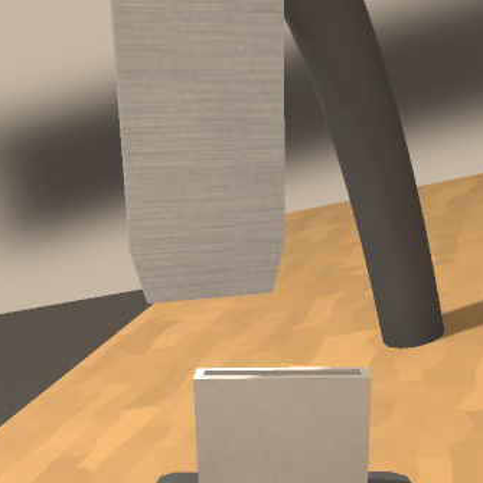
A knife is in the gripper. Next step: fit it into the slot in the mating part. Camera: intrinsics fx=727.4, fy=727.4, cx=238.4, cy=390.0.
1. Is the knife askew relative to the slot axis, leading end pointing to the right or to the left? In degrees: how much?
0 degrees

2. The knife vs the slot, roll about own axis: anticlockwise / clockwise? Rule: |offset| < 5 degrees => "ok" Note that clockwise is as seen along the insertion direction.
Anticlockwise

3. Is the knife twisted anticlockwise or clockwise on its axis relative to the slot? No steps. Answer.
Anticlockwise

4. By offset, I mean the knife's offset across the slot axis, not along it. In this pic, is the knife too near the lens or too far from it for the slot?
Too far

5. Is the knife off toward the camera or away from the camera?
away from the camera

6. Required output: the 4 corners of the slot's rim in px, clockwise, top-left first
[204, 370], [359, 369], [361, 374], [203, 375]

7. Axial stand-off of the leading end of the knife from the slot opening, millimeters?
12.5 mm

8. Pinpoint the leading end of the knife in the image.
[210, 297]

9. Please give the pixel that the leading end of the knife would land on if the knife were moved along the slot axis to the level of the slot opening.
[213, 372]

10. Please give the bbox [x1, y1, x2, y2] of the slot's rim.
[203, 369, 361, 375]

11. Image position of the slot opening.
[281, 372]

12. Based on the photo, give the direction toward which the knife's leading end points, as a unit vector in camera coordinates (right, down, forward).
[0.03, 0.94, 0.33]

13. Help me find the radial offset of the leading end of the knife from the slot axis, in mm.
11.1 mm
